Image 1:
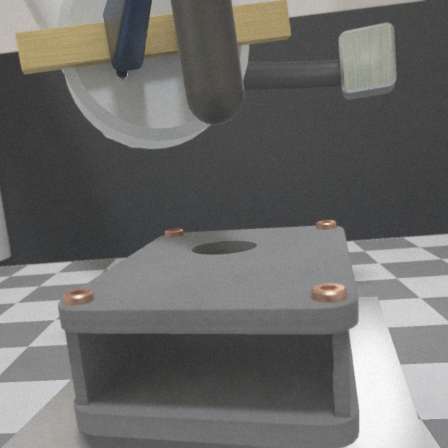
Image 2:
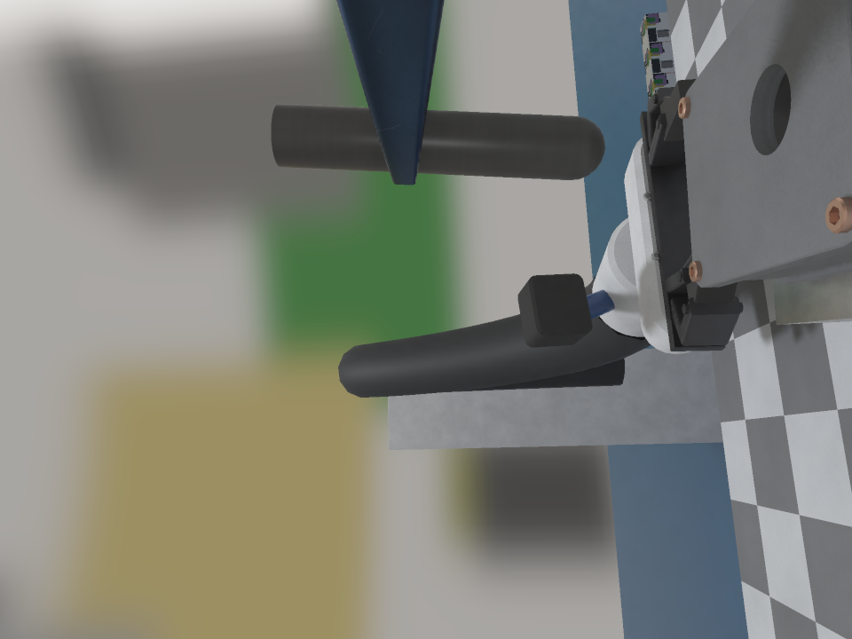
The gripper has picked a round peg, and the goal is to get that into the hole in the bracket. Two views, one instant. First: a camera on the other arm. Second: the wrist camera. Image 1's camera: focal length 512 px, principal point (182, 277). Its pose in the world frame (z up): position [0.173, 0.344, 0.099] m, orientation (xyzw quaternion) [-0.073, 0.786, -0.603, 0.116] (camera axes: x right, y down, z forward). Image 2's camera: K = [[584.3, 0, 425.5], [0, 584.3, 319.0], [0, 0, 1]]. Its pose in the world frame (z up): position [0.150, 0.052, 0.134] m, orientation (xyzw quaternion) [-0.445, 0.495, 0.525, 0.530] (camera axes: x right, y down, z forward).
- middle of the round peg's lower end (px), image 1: (219, 123)
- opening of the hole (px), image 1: (223, 247)
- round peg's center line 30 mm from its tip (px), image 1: (201, 6)
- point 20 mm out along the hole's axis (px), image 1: (218, 180)
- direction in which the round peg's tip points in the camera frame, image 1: [0.17, 0.98, 0.14]
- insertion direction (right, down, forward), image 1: [0.09, 0.96, 0.25]
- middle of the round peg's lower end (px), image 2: (603, 150)
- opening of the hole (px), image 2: (769, 110)
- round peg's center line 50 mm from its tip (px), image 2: (406, 141)
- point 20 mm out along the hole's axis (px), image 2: (678, 118)
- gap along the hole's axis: 35.8 mm
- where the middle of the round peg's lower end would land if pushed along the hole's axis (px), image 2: (753, 138)
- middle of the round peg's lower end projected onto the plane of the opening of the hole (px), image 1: (229, 253)

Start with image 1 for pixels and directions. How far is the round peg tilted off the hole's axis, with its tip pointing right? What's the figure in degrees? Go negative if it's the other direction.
4.6

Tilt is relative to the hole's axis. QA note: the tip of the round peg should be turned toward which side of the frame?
Left

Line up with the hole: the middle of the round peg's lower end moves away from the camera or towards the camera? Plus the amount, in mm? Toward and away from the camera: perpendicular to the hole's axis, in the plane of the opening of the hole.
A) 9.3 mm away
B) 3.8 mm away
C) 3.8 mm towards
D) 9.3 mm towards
A

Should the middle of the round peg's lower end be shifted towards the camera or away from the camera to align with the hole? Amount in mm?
away, 9.3 mm

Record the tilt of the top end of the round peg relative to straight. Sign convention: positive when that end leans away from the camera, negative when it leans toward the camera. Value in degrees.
5.8°

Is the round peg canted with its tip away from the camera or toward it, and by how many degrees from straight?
Tip toward the camera, 5.8°

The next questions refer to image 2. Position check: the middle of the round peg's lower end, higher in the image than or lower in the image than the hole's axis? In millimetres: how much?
lower, 6.0 mm
